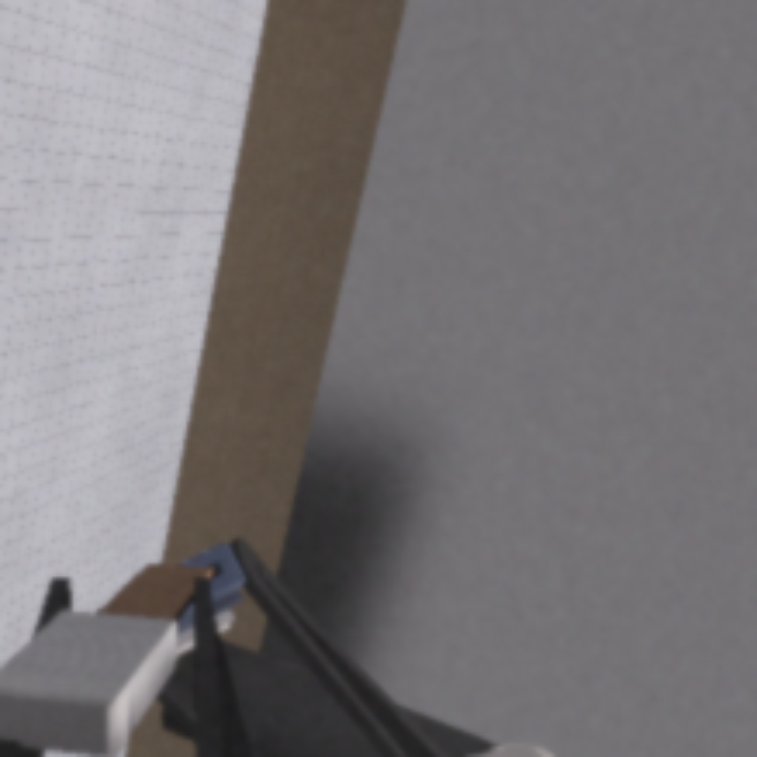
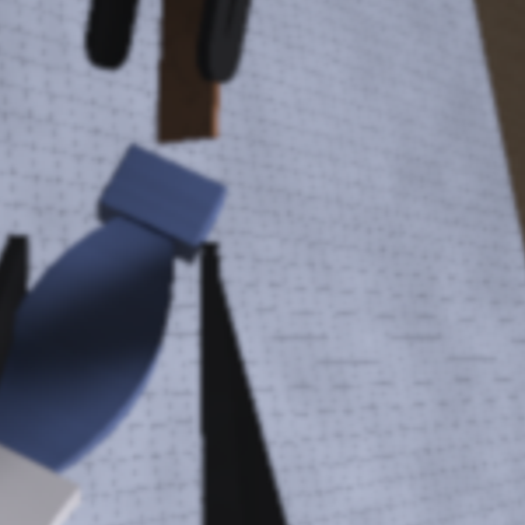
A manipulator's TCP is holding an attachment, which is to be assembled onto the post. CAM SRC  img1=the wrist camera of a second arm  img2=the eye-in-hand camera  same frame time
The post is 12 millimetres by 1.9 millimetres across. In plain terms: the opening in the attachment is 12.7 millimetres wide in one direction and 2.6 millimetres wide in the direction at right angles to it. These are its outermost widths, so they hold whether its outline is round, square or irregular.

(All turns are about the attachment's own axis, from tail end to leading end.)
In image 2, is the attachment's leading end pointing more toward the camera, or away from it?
away
